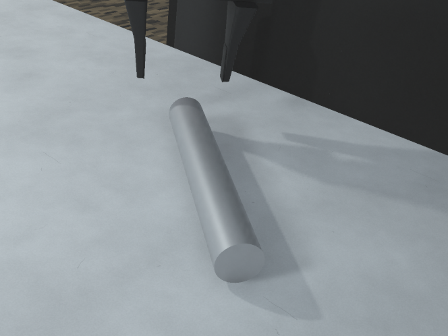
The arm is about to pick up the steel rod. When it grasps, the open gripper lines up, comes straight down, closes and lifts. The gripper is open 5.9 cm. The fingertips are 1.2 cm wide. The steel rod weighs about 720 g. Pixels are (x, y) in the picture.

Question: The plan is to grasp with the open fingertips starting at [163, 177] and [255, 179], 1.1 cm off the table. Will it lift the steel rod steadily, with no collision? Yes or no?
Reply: Yes
